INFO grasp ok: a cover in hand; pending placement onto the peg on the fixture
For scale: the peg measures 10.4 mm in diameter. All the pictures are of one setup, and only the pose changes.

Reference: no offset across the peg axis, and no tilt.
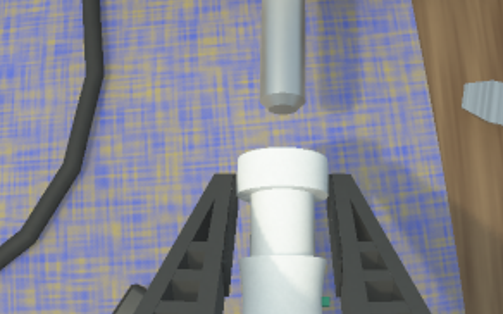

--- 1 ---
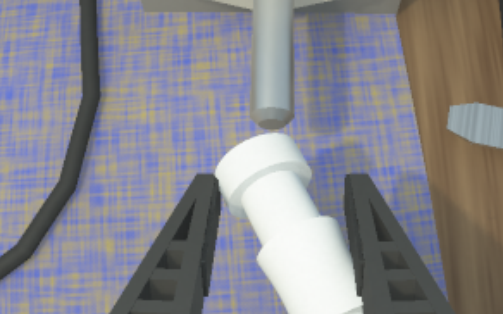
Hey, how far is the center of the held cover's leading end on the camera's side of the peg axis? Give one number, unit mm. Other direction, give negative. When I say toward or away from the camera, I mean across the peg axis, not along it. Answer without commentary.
3.9

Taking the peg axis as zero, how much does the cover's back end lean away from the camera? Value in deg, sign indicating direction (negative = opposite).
-15
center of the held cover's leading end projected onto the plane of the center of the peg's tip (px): [256, 117]

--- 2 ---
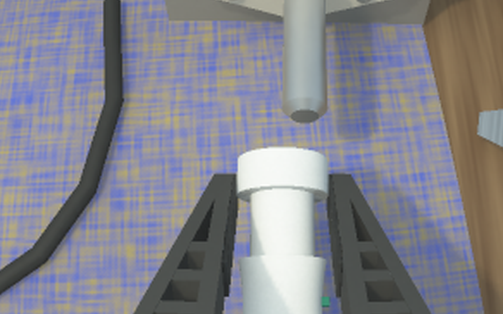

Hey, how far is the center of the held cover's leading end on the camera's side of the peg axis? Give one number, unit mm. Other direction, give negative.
0.4

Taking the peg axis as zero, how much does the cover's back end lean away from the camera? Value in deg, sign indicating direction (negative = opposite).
9
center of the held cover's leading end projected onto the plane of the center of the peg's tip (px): [283, 115]

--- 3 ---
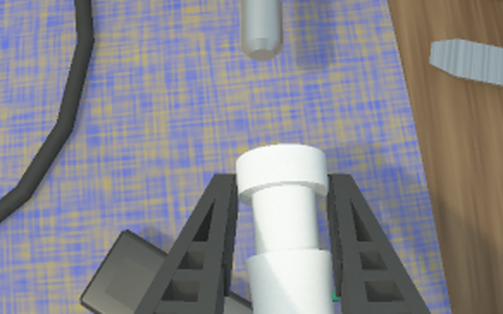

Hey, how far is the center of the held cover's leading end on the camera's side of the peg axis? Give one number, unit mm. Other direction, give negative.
6.0

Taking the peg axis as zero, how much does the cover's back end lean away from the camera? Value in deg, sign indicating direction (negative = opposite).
-2
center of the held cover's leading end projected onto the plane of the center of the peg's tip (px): [277, 43]

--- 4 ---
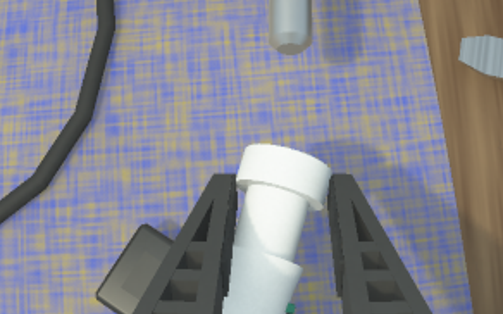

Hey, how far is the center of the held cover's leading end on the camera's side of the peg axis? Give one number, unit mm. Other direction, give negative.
1.9

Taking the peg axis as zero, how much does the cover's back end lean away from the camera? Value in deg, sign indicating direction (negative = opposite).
0
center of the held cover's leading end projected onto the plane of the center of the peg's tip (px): [288, 45]

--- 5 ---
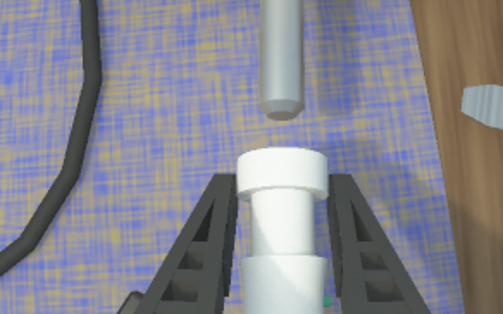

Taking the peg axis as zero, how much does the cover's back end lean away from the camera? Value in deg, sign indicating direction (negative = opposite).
0
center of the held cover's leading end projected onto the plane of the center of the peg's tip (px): [282, 116]

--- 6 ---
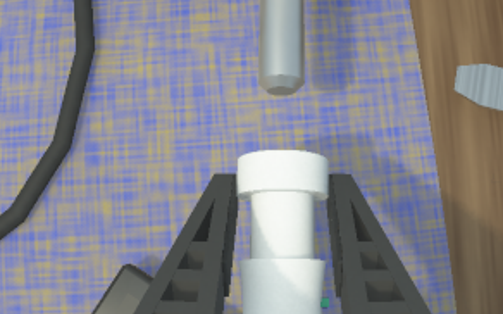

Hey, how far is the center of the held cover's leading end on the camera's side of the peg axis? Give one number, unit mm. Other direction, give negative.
-1.3

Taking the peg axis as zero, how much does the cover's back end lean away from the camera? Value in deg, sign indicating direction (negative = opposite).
0
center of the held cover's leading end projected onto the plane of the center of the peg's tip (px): [283, 93]

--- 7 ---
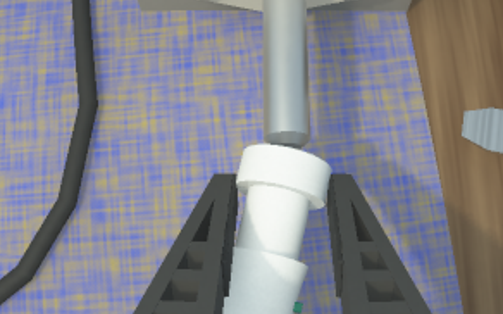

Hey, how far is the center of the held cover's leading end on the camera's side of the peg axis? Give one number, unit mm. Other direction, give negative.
0.1

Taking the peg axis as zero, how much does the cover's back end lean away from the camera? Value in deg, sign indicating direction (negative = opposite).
-1
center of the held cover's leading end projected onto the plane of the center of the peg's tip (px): [287, 147]
